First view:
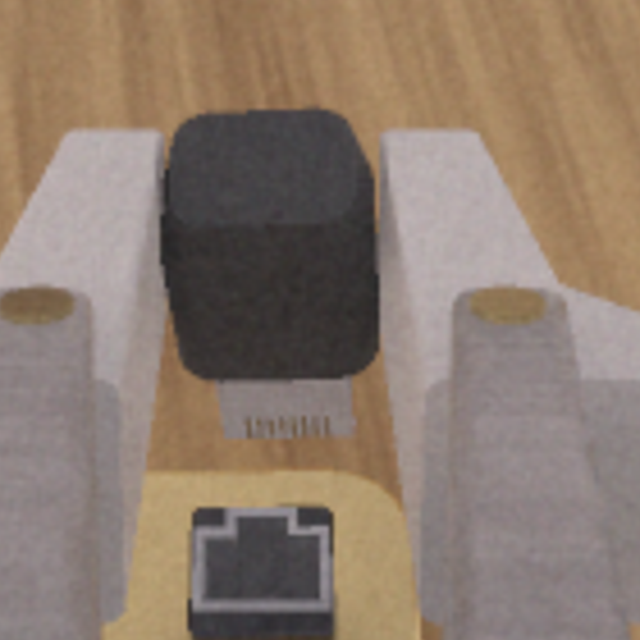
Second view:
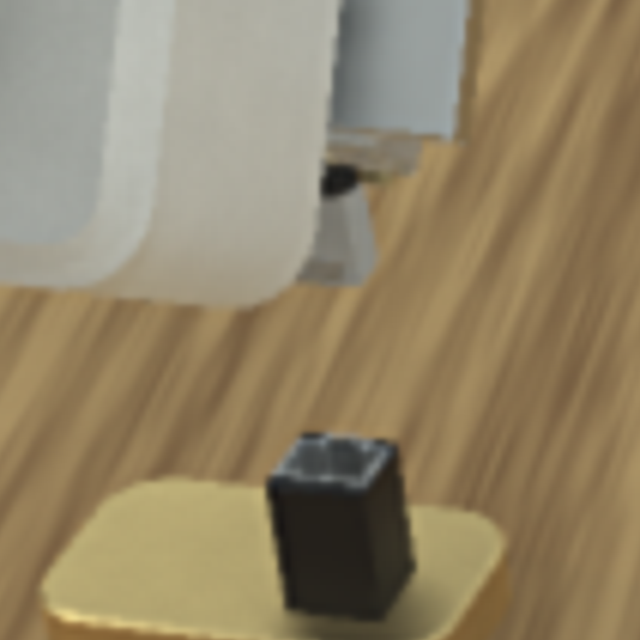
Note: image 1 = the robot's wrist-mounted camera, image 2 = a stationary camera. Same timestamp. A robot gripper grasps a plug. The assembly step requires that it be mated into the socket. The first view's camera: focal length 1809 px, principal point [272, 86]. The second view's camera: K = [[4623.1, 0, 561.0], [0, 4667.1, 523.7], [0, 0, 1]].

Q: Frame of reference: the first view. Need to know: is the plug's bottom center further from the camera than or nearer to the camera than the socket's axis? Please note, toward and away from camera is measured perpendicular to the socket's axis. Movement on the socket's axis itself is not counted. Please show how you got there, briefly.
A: The first view: bottom at [289, 407], socket at [261, 568]
The second view: bottom at [330, 274], socket at [331, 462]
Let g be the gap along the axis, d the offset away from the first view's camera, and s the offset to the right in the first view
s ≈ 3.1 mm
In the first view it looks 14.1 mm out along the axis: 0.43 g + 0.9 d - 0.02 s = 14.1
In the second view it looks 24.7 mm out along the axis: 0.86 g + 0.47 d - 0.23 s = 24.7
Solving: g = 28.4 mm, d = 2.2 mm
Answer: Further
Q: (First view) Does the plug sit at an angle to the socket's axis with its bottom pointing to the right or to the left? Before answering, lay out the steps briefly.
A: Bottom at [289, 407]
30 mm back along its center line: [267, 212]
If it were straight, that would be at [286, 212]
The difference has a component of 18.5 px to the left
At about 12.7 px/mm, that's 18.5 / 12.7 = 1.5 mm
Its back end leans asin(1.5 / 30) = 3° that way, so its bottom points to the right
Answer: Right
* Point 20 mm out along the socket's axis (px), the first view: [257, 474]
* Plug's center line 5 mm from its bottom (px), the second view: [323, 241]
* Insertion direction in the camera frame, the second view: [0.11, 0.84, 0.53]
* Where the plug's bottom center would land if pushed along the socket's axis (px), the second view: [358, 455]
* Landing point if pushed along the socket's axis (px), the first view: [291, 547]
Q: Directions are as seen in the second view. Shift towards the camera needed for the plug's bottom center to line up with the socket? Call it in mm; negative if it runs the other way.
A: 0.6
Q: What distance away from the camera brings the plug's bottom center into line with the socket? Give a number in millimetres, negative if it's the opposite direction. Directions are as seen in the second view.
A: -0.6
